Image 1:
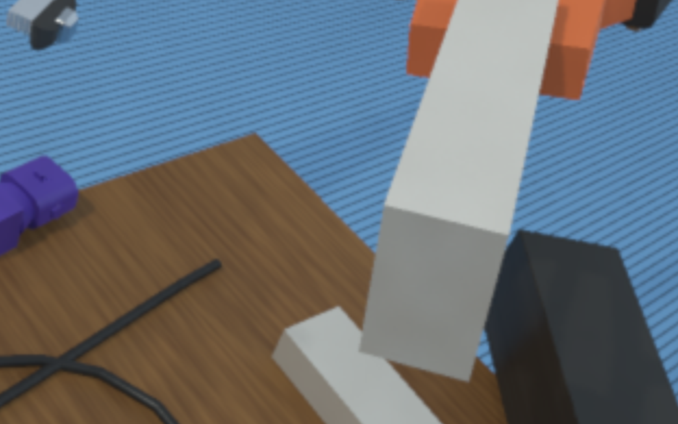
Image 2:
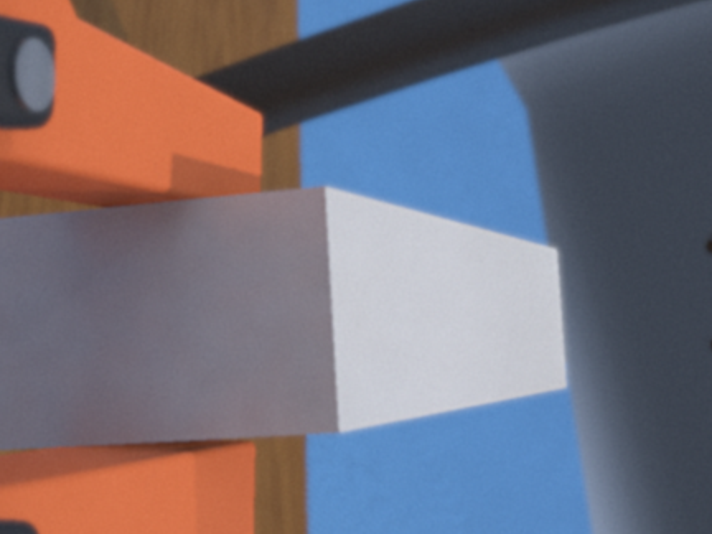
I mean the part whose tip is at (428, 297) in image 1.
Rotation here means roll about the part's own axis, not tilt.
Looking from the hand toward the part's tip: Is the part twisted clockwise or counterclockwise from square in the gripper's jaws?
Counterclockwise
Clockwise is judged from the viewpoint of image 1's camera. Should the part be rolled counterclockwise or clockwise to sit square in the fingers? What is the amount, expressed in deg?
4.5 deg counterclockwise
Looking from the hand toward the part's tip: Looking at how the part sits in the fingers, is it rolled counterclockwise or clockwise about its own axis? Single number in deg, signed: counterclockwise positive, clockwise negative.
4.5
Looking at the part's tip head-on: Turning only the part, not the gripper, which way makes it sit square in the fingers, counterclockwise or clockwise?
Counterclockwise
